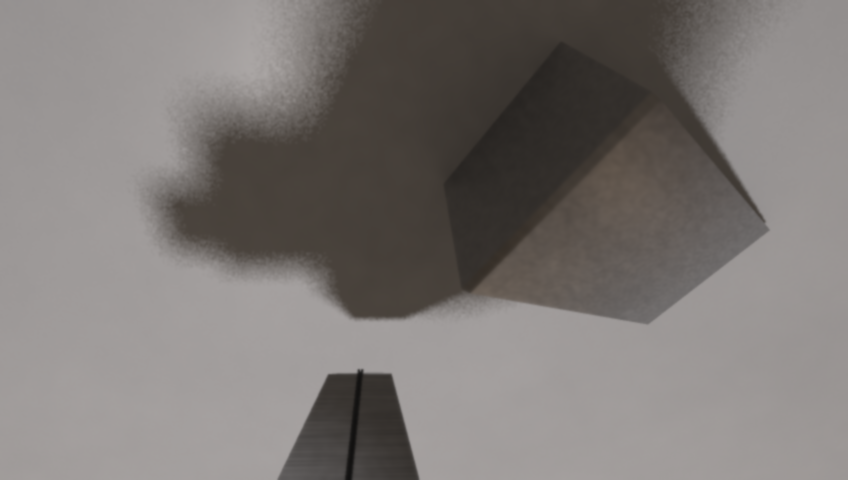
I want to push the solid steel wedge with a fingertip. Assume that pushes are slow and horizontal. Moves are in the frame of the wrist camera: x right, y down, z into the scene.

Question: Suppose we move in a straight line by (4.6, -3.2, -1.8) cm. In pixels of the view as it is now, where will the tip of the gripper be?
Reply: (562, 268)

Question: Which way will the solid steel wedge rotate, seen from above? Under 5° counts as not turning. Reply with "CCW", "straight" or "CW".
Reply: straight
